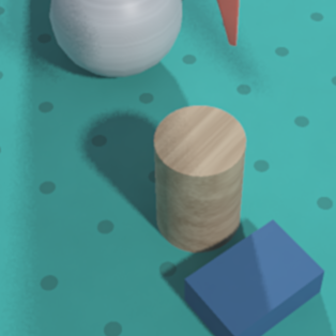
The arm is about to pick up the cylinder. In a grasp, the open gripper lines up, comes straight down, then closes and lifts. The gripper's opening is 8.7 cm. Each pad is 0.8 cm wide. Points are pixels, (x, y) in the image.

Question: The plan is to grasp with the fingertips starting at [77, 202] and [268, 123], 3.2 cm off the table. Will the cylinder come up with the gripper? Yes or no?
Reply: Yes
